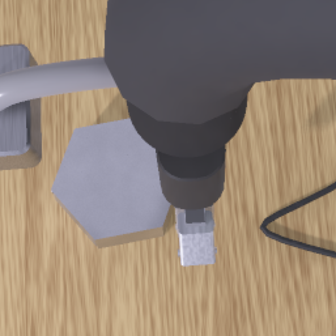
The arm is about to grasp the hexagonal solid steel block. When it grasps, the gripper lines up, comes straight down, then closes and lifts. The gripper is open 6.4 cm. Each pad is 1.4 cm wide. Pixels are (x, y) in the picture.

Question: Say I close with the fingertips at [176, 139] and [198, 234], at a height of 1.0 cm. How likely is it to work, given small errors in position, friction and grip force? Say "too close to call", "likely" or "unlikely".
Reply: unlikely
